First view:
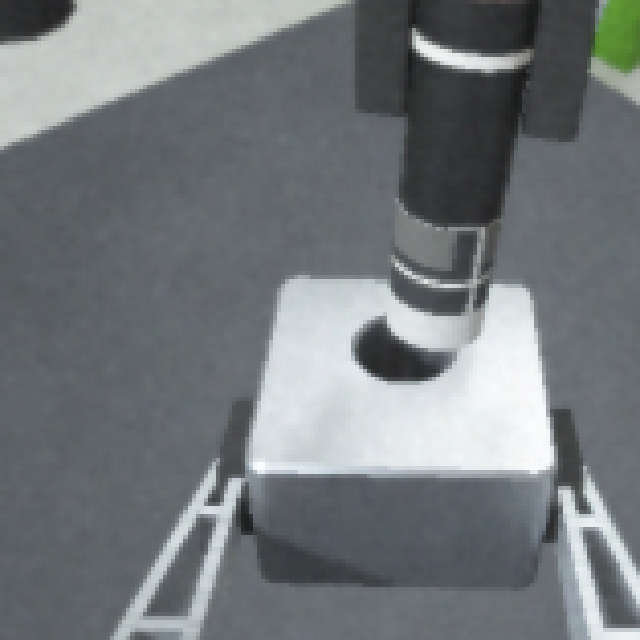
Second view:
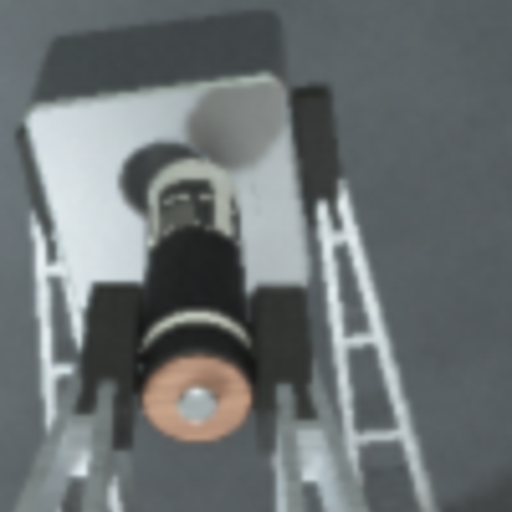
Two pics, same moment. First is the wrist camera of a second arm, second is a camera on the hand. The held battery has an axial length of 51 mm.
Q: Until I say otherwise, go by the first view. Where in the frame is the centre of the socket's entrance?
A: (404, 346)

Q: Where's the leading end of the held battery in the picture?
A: (434, 322)

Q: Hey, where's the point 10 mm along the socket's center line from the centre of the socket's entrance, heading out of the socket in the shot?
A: (405, 294)

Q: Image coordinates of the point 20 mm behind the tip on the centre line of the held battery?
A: (450, 204)

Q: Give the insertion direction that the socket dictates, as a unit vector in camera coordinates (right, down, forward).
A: [-0.03, 0.77, 0.63]

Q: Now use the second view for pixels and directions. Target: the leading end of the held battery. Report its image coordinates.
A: (193, 198)

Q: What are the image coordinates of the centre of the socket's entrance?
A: (167, 183)

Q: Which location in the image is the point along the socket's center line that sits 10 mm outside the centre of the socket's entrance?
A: (163, 218)

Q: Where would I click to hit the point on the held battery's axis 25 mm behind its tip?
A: (194, 285)

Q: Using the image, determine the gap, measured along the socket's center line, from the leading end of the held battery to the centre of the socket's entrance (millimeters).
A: 5

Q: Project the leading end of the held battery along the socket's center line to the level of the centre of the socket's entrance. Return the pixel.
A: (194, 181)

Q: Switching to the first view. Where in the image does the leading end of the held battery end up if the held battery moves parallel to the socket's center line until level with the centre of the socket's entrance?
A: (433, 348)

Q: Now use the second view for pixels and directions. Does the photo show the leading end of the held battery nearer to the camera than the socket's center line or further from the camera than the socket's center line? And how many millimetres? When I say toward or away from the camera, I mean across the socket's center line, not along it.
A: 1 mm nearer

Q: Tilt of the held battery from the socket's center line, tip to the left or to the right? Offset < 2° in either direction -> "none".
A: left

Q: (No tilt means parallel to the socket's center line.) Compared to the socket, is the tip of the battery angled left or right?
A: Left.

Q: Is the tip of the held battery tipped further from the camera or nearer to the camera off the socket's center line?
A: further

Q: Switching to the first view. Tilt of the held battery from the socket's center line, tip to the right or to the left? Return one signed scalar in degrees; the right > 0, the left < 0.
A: -4

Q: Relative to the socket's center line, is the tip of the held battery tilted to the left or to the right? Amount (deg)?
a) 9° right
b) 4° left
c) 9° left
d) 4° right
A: b
